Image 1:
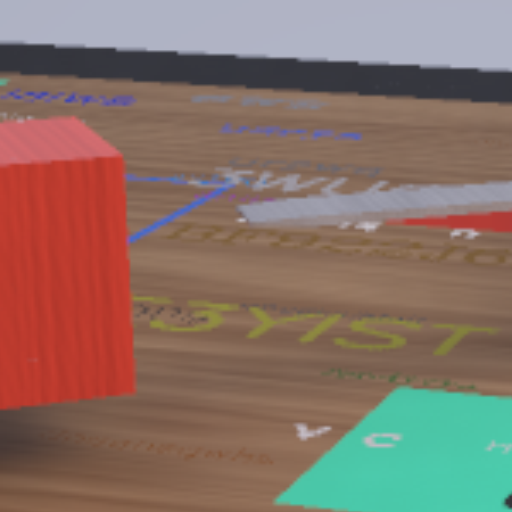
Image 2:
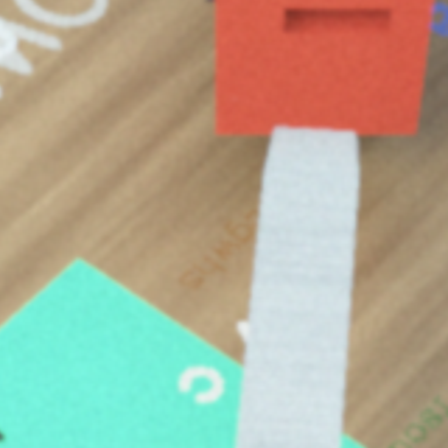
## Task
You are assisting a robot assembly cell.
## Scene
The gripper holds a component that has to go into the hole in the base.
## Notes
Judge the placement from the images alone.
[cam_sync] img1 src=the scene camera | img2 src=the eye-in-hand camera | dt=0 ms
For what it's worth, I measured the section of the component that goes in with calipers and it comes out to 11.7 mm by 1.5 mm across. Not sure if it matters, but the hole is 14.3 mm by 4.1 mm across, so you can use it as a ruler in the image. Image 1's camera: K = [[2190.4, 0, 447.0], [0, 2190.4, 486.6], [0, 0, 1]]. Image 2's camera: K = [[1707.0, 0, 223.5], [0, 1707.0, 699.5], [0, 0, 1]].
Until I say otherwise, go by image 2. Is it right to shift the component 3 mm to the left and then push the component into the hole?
No. That move goes the wrong way. Swing the component's back end 5.0° to the right, pivoting on its leading end. Move the component 3 mm to the right. Then slide it straight in.
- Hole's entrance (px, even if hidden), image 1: (100, 226)
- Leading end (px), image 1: (243, 216)
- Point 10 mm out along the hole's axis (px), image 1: (168, 220)
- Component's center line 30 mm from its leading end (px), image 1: (441, 201)
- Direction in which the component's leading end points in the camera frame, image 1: [-0.96, 0.11, -0.27]
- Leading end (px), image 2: (315, 132)
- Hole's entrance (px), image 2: (337, 21)
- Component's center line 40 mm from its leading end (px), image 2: (293, 383)
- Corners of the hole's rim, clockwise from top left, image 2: (284, 8), (392, 8), (390, 33), (283, 33)
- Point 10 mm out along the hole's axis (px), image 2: (339, 75)
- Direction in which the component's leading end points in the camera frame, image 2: [0.09, -0.89, 0.46]
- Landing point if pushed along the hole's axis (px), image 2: (311, 18)
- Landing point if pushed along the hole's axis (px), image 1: (105, 229)
